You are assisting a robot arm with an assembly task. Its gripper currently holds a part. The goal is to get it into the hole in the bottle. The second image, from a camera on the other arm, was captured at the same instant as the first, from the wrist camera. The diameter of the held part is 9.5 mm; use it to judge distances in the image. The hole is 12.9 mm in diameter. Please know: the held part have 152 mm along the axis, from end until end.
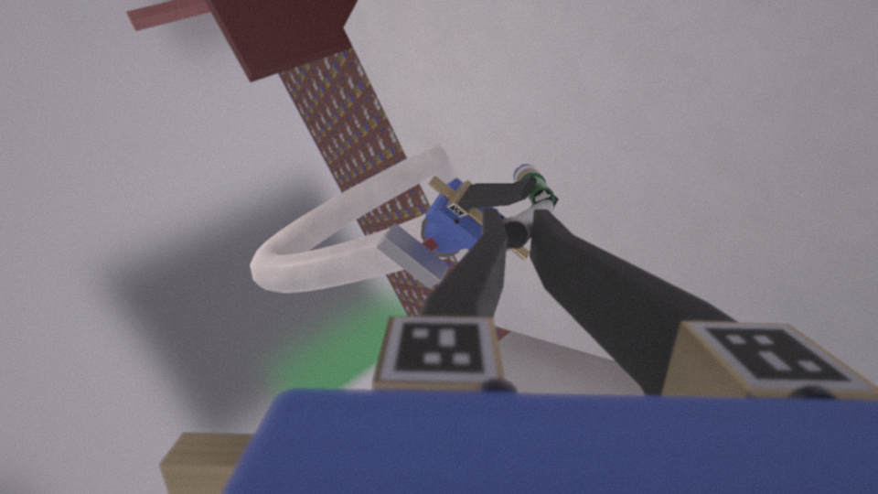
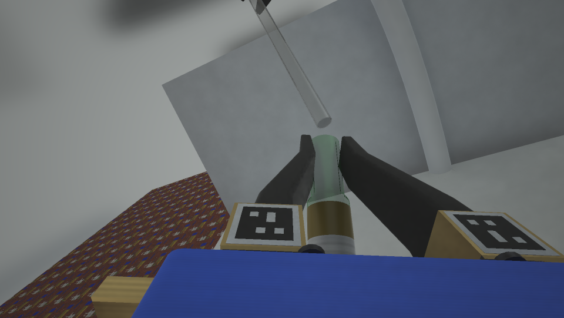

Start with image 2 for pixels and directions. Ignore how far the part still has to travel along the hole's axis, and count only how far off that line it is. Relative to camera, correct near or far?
Far
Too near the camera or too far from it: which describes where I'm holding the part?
Too near the camera.
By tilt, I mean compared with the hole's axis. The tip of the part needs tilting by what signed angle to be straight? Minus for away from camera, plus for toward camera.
+5°
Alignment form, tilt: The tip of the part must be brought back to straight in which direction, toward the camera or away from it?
The tip must be brought back 5° toward the camera.
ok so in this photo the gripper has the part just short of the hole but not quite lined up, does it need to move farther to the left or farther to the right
farther to the left
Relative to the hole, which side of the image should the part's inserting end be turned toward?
Left
